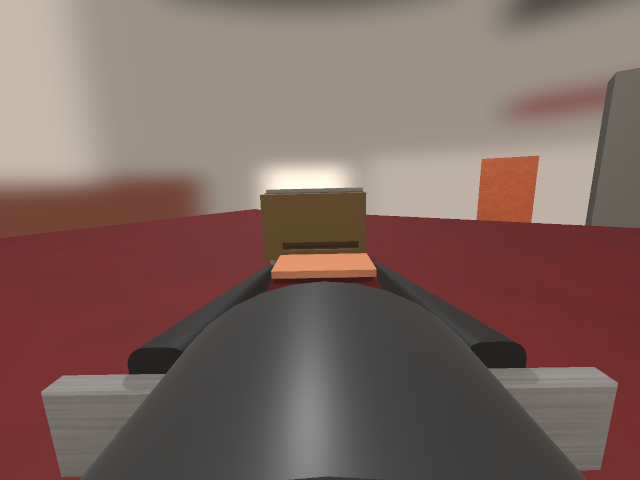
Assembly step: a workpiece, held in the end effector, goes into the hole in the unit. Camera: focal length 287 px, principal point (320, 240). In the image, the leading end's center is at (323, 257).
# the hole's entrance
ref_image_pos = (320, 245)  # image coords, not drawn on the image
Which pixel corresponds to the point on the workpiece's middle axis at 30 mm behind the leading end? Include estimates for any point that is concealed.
(323, 270)
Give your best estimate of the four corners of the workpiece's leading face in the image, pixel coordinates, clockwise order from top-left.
(280, 254), (366, 253), (366, 259), (280, 261)
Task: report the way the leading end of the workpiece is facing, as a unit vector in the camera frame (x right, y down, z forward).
[0.01, -0.20, 0.98]
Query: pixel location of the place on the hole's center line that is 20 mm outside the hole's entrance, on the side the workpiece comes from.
(320, 251)
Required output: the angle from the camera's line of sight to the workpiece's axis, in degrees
15°
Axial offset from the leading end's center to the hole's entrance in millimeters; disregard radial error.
Hard to tell when looking along the axis: roughly 14 to 38 mm. A side view would help.
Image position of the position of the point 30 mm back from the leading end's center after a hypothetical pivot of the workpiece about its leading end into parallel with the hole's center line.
(323, 270)
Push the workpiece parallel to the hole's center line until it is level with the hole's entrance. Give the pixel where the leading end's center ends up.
(323, 247)
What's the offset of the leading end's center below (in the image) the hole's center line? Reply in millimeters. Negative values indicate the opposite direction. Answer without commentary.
0.9
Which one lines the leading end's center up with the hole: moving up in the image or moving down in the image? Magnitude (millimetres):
Up, 0.9 mm
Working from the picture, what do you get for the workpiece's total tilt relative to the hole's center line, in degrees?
0°
